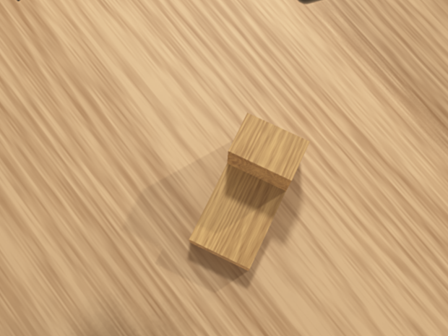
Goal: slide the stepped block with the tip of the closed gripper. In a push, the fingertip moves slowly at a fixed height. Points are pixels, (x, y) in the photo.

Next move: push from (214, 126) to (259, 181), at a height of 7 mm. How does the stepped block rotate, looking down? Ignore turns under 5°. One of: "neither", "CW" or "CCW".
CW
